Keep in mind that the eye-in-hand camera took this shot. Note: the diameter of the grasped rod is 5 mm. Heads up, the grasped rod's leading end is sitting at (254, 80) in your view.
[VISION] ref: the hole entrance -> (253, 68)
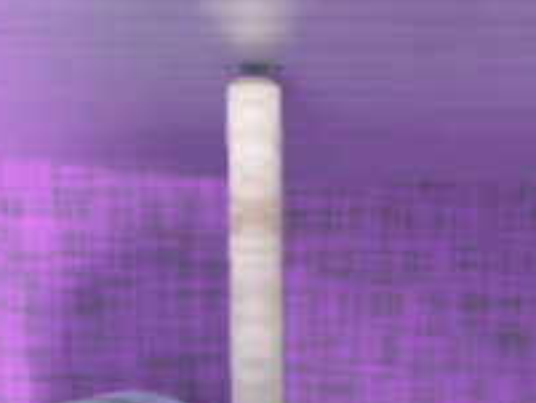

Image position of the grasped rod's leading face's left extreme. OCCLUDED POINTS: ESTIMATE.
(236, 80)
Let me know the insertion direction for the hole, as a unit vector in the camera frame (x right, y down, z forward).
[0.00, -0.99, -0.12]
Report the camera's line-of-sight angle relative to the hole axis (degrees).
79 deg
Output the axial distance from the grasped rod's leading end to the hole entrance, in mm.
1.2 mm
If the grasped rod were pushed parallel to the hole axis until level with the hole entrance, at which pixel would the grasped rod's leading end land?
(253, 68)
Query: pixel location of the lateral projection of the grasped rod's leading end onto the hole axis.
(253, 80)
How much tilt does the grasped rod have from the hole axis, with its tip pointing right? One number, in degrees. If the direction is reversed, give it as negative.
0
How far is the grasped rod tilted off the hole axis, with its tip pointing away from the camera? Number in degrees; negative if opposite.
0
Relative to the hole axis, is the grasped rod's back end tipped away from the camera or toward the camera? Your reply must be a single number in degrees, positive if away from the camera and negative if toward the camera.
0
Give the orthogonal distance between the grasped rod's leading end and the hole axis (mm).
0.0 mm
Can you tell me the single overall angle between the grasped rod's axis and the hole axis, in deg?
0 deg
